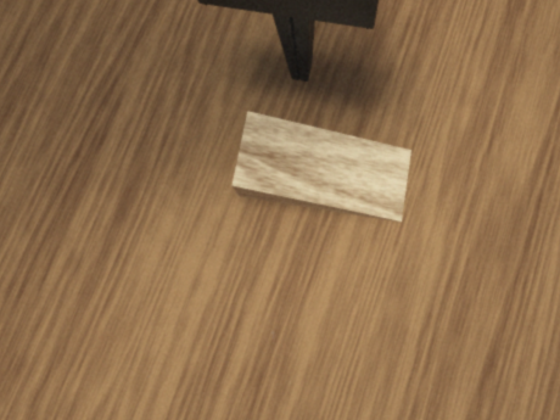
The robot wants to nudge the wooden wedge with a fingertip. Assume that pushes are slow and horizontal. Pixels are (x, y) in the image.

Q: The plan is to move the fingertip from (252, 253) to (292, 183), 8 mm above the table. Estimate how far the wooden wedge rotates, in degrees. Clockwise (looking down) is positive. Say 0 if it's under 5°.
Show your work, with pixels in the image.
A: In the image, it goes mostly up.
The center of mass is at (303, 166).
The push's line passes through the center of mass.
Pushing up, through the center of mass, slides it with almost no turn.
Answer: 0
